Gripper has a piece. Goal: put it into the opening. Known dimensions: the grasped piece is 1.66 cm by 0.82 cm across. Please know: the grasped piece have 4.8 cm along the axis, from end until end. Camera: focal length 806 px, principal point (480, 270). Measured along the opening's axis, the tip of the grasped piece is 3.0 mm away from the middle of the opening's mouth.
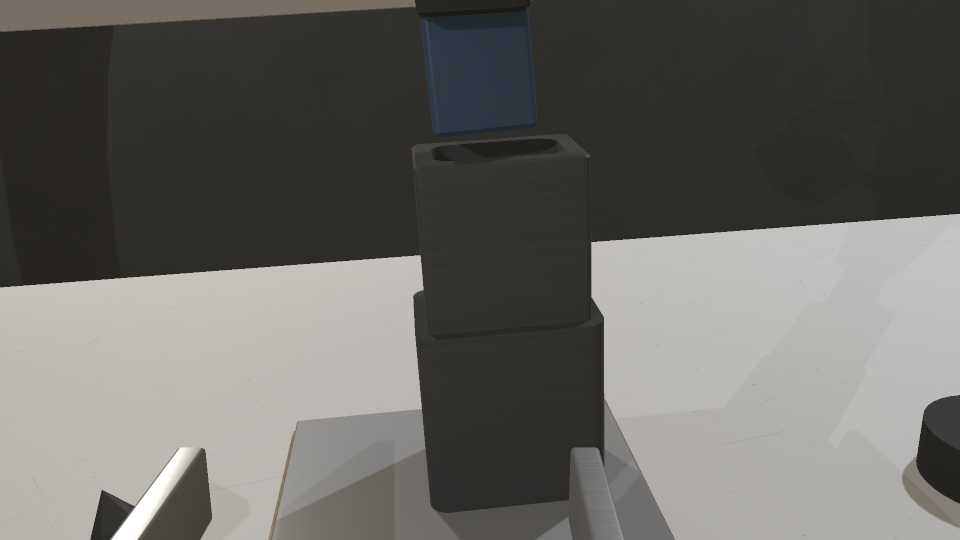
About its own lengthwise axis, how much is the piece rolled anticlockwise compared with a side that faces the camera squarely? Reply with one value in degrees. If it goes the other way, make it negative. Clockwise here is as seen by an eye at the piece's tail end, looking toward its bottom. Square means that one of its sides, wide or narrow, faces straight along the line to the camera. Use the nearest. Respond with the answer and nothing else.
+3
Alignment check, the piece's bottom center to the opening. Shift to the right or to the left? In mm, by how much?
Right, 1.7 mm
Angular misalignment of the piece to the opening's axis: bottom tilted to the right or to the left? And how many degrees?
Right, 3°
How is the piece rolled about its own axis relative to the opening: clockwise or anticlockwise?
Clockwise
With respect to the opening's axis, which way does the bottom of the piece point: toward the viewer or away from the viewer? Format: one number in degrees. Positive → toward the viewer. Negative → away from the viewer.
+7
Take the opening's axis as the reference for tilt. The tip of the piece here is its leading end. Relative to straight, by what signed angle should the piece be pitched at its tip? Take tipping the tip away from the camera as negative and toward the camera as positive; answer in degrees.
-7°
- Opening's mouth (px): (496, 149)
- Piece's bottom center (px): (485, 131)
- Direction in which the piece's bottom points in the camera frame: [0.10, 0.97, 0.23]
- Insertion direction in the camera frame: [0.05, 0.94, 0.34]
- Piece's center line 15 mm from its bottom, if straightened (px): (479, 35)
